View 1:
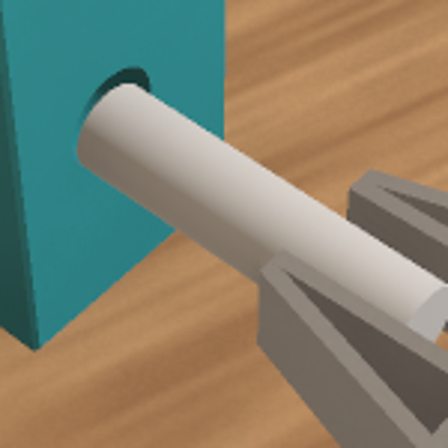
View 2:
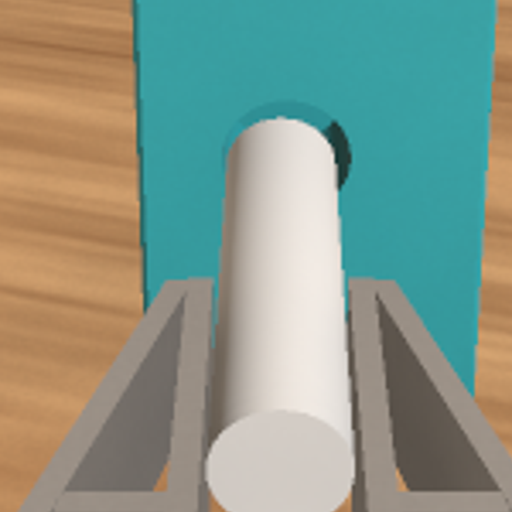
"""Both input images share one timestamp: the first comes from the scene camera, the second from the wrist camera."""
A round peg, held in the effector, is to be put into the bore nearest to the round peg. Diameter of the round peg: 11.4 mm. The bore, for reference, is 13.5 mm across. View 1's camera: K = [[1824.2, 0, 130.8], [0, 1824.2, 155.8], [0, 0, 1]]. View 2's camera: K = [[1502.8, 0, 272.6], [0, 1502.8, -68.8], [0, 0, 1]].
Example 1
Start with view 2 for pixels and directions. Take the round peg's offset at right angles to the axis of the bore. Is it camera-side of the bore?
No.
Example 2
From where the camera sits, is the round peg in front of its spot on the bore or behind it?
behind
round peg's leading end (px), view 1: [110, 126]
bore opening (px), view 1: [111, 117]
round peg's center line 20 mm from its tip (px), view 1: [239, 211]
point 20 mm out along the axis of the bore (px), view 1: [241, 201]
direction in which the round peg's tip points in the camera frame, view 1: [-0.73, -0.49, 0.47]
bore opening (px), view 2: [286, 158]
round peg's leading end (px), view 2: [281, 166]
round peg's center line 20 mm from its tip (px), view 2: [280, 277]
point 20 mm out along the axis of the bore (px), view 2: [287, 267]
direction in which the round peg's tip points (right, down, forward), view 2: [0.01, -0.37, 0.93]
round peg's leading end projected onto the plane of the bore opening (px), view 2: [281, 165]
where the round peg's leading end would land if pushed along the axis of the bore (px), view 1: [109, 125]
